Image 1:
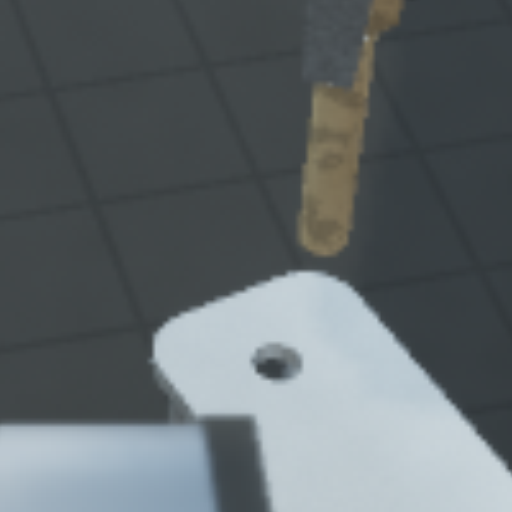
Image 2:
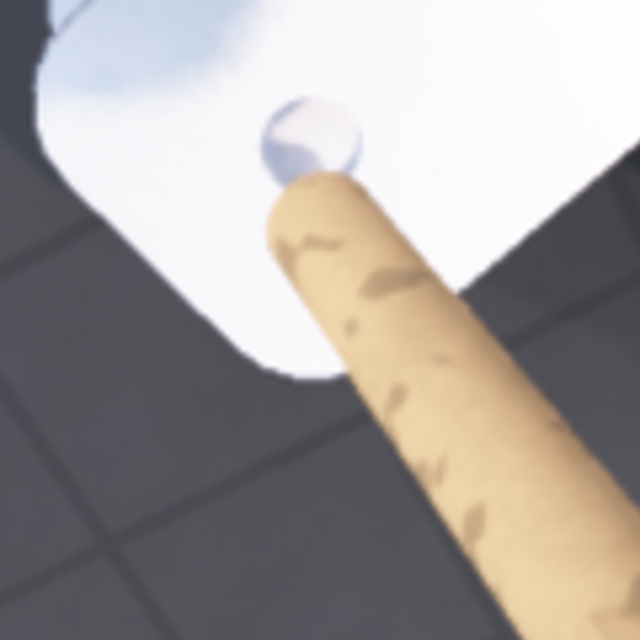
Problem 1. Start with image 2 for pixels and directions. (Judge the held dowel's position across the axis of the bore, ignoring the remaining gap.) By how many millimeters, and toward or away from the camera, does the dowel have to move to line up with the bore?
3.3 mm away from the camera.
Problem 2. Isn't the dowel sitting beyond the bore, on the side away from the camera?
No
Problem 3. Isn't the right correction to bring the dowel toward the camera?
No
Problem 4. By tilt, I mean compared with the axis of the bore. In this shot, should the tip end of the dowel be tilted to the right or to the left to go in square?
It should be tilted to the right.
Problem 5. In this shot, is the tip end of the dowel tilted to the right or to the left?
It's tilted to the left.
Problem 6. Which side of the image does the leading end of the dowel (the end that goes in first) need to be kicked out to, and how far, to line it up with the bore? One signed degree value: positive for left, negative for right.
-10°
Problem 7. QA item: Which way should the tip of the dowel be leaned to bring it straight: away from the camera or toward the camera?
The tip should be leaned 3° away from the camera.
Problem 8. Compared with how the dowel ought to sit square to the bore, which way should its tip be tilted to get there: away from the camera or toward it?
Away from the camera
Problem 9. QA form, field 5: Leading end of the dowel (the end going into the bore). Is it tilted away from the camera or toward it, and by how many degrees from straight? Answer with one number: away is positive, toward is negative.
-3°
